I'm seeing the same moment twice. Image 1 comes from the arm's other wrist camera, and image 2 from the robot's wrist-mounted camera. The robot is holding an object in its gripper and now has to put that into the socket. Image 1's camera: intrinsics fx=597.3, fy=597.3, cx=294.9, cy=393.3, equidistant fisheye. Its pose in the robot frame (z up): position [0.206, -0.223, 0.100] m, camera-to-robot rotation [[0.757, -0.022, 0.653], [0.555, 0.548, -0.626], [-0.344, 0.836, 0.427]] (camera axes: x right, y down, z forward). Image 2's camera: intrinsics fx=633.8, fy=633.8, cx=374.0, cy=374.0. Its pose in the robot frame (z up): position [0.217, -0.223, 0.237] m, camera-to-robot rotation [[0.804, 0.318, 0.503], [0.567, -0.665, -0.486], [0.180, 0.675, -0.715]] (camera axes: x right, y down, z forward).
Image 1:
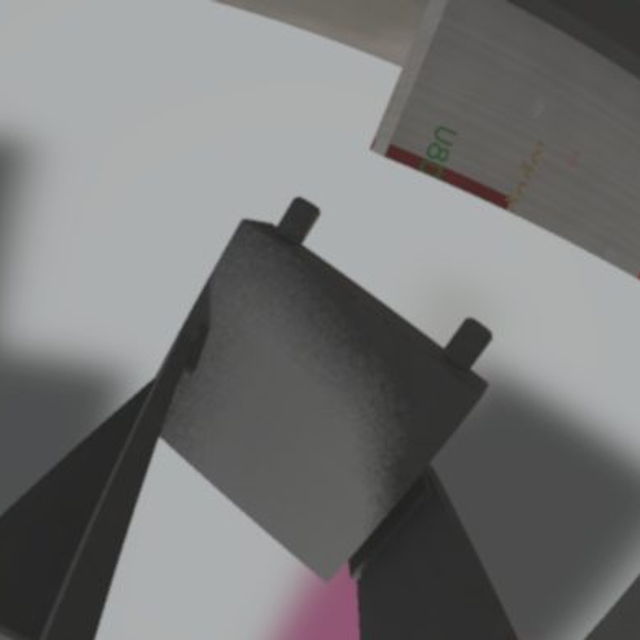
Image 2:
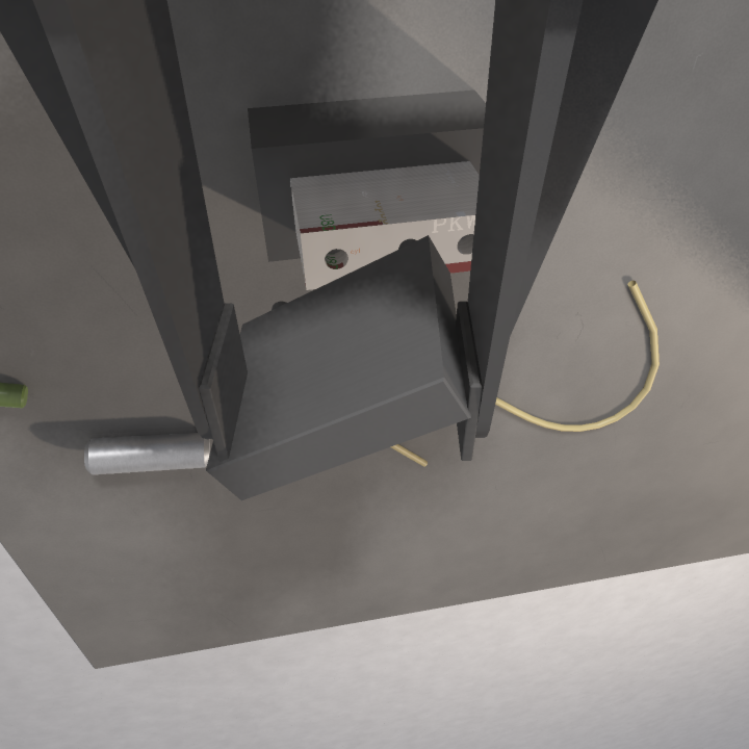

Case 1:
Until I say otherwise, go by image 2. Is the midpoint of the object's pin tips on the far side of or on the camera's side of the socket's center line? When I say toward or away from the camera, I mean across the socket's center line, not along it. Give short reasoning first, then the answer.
Image 2: leading end at (344,279), socket at (403,251)
Image 1: leading end at (392,260), socket at (515,214)
Let g be the gap along the axis, d the offset away from image 2's camera, and s the offset to the right in image 2
s ≈ -15.8 mm
In image 2 it looks 0.6 mm out along the axis: 0.57 g + 0.82 d + 0.07 s = 0.6
In image 1 it looks 14.9 mm out along the axis: 1.0 g - 0.02 d = 14.9
Solving: g = 14.7 mm, d = -8.2 mm
So: Camera's side

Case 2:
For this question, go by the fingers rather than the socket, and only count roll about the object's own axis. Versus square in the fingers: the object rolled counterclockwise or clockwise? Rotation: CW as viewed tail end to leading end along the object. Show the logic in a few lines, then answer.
Across its leading end, its midline runs from (274,312) to (420,242)
Square in the fingers, that would run from (258,280) to (429,278)
So it's rolled about 29° counterclockwise
So: Counterclockwise

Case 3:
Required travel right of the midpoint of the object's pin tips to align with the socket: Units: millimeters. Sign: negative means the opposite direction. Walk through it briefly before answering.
Leading end at (344,279), socket at (403,251)
Gap along the axis ≈ 14.7 mm
Pushed straight in, it lands at (335,245)
Its miss has a component of 62.6 px left
Scale that way ≈ 3.96 px/mm
Offset = 62.6 / 3.96 = 15.8 mm
So: 15.8

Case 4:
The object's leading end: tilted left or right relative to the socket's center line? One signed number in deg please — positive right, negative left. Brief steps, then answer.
Leading end at (344,279)
50 mm back along its center line: (332,443)
If it were straight, that would be at (385,440)
The difference has a component of 50.1 px left
At about 5.67 px/mm, that's 50.1 / 5.67 = 8.8 mm
Its tail end leans asin(8.8 / 50) = 10° that way, so its leading end points right
So: 10

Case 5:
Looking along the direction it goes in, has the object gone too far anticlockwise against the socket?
Yes

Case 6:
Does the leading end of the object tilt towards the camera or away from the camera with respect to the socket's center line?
Away

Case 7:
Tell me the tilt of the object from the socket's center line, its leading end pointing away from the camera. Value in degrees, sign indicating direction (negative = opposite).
3
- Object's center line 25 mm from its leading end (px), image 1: (311,382)
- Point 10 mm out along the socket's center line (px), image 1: (491,266)
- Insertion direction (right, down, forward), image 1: [0.34, -0.84, -0.43]
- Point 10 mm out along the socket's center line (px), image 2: (412,273)
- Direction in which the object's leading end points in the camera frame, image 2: [0.00, -0.68, 0.73]
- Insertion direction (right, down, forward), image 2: [-0.18, -0.68, 0.72]
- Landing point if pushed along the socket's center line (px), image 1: (429,175)
